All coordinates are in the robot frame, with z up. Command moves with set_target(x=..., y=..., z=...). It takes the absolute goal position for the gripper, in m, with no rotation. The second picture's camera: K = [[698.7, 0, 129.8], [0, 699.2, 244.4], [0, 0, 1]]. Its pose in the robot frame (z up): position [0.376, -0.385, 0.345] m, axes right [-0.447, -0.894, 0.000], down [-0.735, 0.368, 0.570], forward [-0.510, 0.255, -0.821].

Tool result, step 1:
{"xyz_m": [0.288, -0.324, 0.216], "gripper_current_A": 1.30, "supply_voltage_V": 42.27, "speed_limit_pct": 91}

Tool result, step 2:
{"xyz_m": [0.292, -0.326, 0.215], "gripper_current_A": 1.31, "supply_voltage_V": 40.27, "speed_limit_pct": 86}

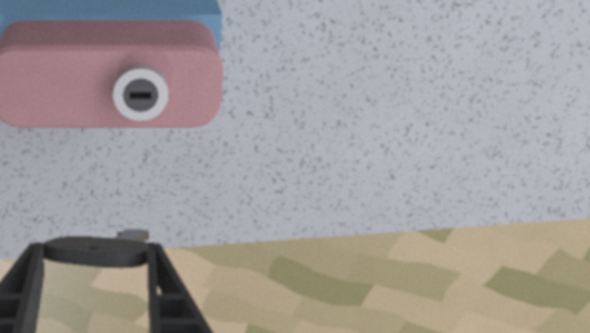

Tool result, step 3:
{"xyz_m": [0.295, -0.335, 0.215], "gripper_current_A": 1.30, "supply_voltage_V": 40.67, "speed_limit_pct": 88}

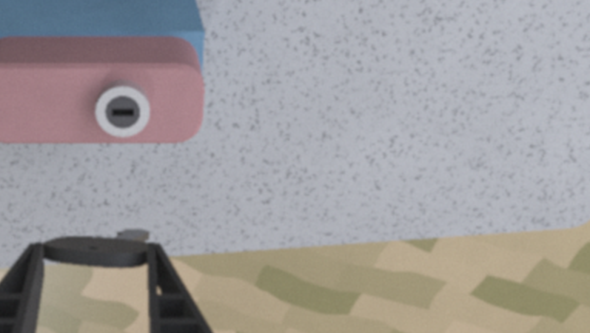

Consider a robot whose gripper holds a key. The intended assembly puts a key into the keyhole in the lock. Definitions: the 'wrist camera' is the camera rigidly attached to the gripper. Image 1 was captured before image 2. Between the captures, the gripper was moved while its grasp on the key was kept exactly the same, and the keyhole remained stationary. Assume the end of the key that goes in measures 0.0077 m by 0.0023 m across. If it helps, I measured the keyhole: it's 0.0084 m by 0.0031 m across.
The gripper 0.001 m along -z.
set_target(x=0.295, y=-0.335, z=0.214)
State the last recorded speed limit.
88%
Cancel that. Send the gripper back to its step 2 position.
set_target(x=0.292, y=-0.326, z=0.215)
